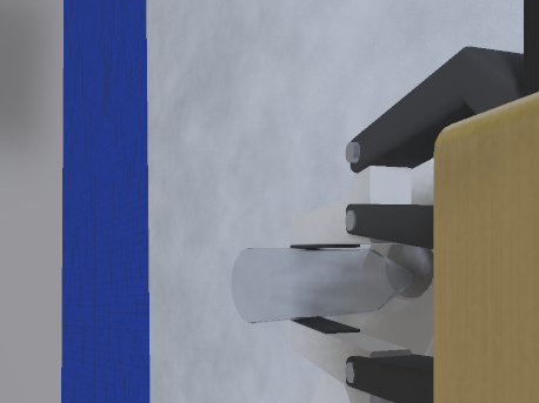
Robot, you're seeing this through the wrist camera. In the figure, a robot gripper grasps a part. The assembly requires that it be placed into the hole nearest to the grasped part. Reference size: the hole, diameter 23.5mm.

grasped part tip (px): x=407, y=278
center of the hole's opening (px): x=407, y=266
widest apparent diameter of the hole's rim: 64 px
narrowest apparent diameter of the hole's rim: 49 px
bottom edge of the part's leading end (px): x=407, y=286
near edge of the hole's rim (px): x=432, y=265
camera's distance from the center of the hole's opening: 20.2 cm
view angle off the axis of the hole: 41°
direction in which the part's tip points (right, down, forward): [0.82, 0.00, 0.58]
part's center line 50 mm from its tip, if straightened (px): x=296, y=279
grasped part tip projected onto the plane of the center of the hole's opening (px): x=411, y=278
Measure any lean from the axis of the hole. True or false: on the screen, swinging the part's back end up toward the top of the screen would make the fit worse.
False
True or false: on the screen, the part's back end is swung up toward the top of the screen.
False
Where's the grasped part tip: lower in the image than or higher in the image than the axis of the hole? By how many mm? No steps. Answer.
lower, 4.6 mm
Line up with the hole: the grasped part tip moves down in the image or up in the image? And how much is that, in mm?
up, 4.6 mm
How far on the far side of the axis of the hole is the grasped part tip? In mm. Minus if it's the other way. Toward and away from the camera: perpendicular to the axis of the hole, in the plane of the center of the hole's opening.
-2.2
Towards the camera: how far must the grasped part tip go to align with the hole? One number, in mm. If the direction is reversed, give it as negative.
-2.2
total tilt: 2°
